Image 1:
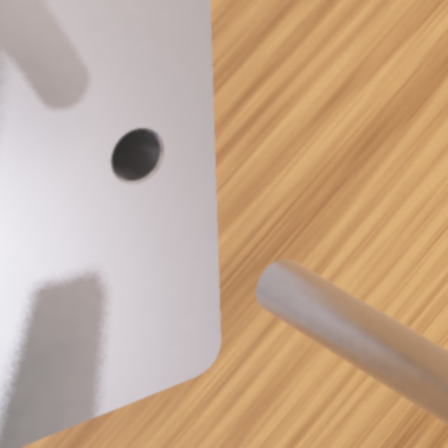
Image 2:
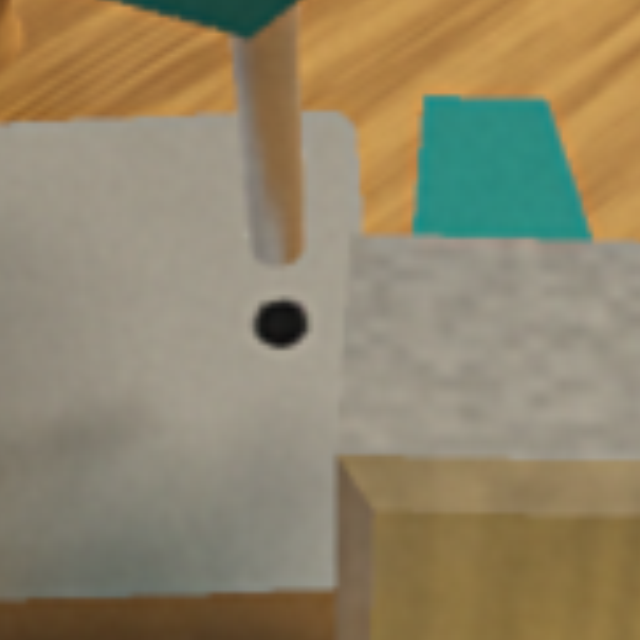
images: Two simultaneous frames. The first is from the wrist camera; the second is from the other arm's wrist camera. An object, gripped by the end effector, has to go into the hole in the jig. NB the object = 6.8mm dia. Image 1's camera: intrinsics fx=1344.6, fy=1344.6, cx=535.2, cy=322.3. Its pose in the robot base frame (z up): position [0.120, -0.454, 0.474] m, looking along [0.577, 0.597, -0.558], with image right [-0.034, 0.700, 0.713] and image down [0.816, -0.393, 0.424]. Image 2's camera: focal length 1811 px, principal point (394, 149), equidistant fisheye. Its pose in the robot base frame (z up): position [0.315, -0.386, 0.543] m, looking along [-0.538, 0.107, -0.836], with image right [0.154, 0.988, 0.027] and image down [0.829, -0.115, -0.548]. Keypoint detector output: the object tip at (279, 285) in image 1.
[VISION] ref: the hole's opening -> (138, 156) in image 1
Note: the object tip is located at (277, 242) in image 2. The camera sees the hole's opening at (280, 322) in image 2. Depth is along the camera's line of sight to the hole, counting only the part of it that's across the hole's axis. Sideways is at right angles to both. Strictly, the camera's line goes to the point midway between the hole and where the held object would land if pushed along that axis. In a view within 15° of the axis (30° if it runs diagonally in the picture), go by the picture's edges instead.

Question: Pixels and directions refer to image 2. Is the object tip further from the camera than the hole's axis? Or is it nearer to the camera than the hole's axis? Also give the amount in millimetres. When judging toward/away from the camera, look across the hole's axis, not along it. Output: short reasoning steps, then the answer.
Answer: Image 2: tip at (277, 242), hole at (280, 322)
Image 1: tip at (279, 285), hole at (138, 156)
Let g be the gap along the axis, d the offset away from image 2's camera, and s the offset to the right in image 2
s ≈ 0.1 mm
In image 2 it looks 9.3 mm out along the axis: 0.47 g + 0.88 d = 9.3
In image 1 it looks 21.4 mm out along the axis: 0.62 g - 0.54 d + 0.56 s = 21.4
Solving: g = 29.8 mm, d = -5.3 mm
Final answer: nearer, 5.3 mm
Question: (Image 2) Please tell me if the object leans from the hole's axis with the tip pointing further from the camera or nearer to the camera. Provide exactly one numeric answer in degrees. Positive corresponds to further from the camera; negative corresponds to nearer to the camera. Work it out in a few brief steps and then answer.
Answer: Tip at (277, 242)
30 mm back along its center line: (267, 81)
If it were straight, that would be at (268, 93)
The difference has a component of 12.3 px further from the camera
At about 7.99 px/mm, that's 12.3 / 7.99 = 1.5 mm
Its rear end leans asin(1.5 / 30) = 3° that way, so its tip points nearer to the camera
Final answer: -3
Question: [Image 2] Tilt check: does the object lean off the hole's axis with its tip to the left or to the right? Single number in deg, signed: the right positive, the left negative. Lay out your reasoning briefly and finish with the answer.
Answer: Tip at (277, 242)
30 mm back along its center line: (267, 81)
If it were straight, that would be at (268, 93)
The difference has a component of 1.1 px to the left
At about 9.78 px/mm, that's 1.1 / 9.78 = 0.1 mm
Its rear end leans asin(0.1 / 30) = 0° that way
Final answer: 0
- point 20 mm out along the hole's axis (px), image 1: (229, 215)
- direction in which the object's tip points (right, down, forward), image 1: [-0.71, -0.38, 0.59]
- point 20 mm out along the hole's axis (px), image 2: (276, 245)
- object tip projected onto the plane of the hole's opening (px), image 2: (283, 357)
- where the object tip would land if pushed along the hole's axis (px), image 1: (141, 192)
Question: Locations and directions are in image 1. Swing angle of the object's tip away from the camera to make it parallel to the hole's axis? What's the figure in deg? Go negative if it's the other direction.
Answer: -2
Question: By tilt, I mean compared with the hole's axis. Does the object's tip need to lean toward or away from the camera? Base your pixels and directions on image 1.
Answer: It needs to lean toward the camera.
